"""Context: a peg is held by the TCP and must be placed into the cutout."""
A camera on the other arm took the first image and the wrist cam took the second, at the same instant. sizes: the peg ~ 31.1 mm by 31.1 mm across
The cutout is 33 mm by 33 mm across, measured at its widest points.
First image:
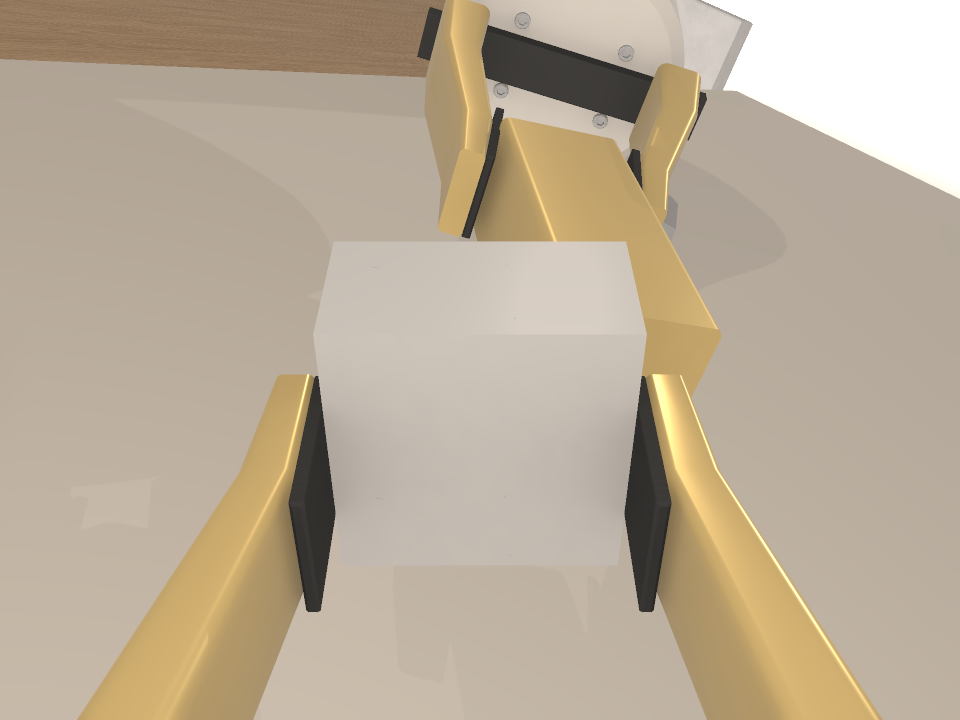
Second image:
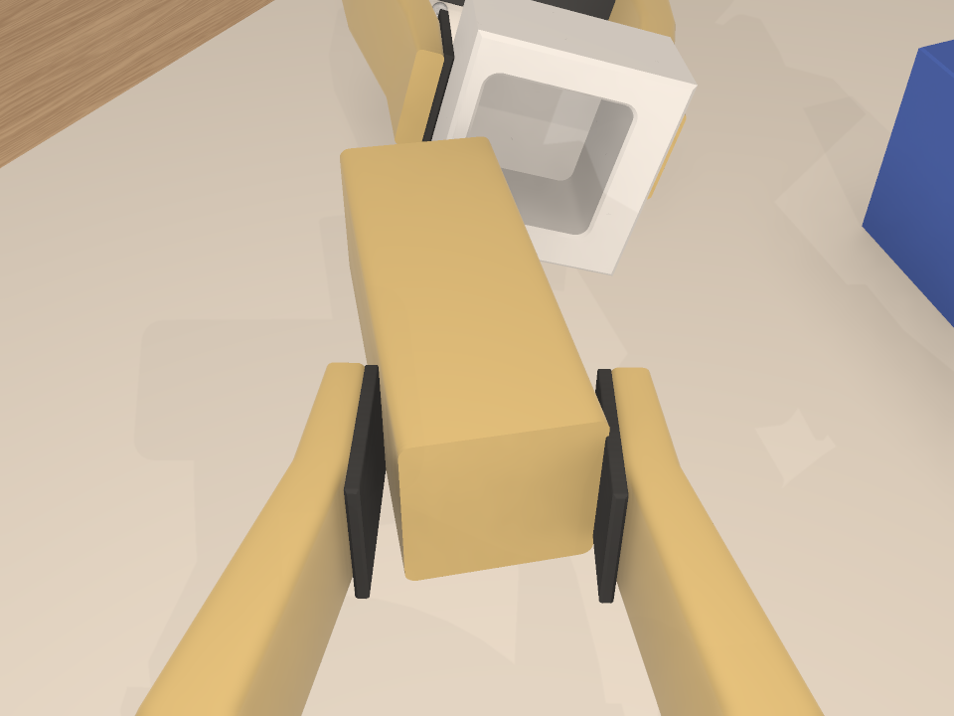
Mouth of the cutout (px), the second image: (540, 161)
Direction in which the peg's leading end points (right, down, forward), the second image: [-0.20, -0.65, 0.73]
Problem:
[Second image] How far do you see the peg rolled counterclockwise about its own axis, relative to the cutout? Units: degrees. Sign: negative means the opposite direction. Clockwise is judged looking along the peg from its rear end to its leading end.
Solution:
16
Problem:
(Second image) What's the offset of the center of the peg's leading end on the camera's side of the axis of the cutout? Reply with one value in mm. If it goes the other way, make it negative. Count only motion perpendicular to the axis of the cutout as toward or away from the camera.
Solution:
-2.0
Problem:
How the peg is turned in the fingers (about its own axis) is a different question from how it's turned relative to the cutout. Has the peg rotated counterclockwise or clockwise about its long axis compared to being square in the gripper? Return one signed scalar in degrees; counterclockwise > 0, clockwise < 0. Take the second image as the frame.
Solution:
0
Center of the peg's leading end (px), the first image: (621, 383)
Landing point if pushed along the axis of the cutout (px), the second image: (416, 188)
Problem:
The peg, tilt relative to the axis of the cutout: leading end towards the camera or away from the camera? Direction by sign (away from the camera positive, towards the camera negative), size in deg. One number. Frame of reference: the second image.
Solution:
-3
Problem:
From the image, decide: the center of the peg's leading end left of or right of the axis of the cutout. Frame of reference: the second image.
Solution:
Left
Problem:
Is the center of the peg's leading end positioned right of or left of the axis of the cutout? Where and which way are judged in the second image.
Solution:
Left
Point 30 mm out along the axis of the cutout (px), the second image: (558, 236)
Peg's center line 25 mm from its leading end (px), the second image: (437, 277)
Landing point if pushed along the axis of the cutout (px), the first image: (626, 409)
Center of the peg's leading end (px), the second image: (417, 207)
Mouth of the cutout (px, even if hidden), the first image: (496, 355)
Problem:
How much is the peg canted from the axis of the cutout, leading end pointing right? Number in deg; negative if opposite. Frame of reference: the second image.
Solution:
-7
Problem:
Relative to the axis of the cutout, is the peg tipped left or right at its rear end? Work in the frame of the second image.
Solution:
Right
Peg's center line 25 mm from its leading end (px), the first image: (592, 310)
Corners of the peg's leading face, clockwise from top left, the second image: (338, 149), (490, 135), (487, 258), (350, 273)
